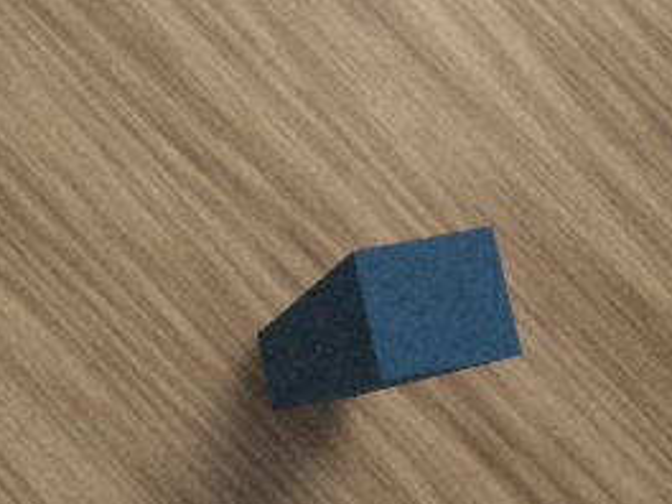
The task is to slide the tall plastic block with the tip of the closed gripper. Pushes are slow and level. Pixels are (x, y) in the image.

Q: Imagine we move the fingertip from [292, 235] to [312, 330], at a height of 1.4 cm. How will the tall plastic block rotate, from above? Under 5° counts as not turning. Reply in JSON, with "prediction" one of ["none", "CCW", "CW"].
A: {"prediction": "none"}
